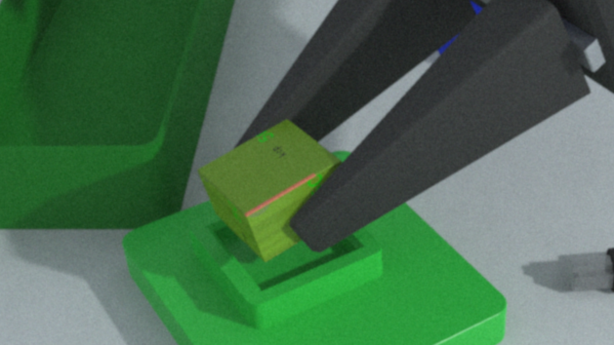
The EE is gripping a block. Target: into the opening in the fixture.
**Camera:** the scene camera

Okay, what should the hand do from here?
Swing the block's top 11 degrees to the right, pivoting on its lower end. Move the block 1.4 mm to the left and 0.9 mm away from the viewer. Then push it straight in.
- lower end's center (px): (285, 211)
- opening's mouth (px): (283, 236)
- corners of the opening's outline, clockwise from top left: (212, 226), (304, 190), (356, 245), (261, 286)
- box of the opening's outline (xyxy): [212, 190, 356, 286]
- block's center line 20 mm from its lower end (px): (268, 167)
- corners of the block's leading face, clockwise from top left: (218, 214), (302, 165), (354, 207), (265, 261)
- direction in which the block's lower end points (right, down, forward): [0.22, 0.73, 0.65]
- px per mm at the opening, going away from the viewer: 1.8
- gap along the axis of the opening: 12.0 mm
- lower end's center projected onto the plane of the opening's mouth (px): (287, 237)
